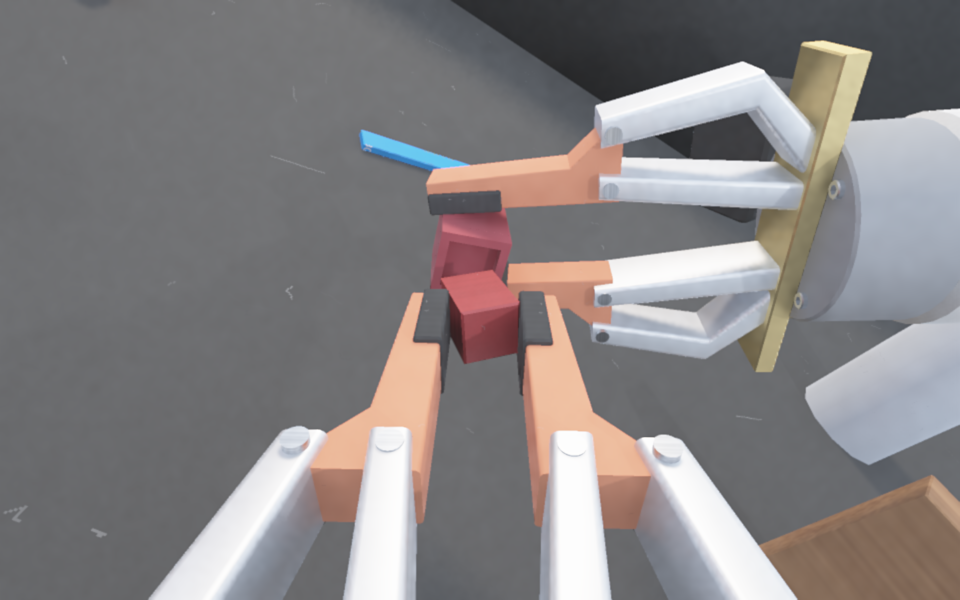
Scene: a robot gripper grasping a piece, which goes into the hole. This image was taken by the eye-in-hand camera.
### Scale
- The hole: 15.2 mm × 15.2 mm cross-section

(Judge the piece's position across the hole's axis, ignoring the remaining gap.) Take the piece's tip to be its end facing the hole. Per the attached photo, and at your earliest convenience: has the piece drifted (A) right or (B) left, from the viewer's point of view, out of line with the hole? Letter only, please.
B
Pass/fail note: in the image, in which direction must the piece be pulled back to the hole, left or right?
Right
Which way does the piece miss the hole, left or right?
left
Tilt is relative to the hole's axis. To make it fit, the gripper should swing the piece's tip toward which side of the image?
Right
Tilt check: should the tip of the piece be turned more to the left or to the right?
right
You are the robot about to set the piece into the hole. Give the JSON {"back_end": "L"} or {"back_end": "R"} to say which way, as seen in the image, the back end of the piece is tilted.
{"back_end": "R"}
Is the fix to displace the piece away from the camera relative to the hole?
No
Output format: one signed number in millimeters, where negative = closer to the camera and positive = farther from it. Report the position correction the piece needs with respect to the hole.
-2
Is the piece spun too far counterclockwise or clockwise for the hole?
Counterclockwise
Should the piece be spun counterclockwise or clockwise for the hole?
Clockwise
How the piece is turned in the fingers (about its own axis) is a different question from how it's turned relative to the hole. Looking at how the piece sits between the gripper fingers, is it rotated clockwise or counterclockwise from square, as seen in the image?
Counterclockwise
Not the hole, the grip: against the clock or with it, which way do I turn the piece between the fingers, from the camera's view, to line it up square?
with
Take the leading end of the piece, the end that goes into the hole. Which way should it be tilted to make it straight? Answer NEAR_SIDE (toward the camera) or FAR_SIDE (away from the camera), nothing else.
NEAR_SIDE
